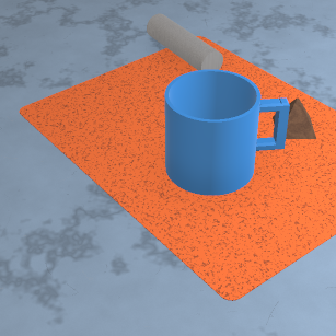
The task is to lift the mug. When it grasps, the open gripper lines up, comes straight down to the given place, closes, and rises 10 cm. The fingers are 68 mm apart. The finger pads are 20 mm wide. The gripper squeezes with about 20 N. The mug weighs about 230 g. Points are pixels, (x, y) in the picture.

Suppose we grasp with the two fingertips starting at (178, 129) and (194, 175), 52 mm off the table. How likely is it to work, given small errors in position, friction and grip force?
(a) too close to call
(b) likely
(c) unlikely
c
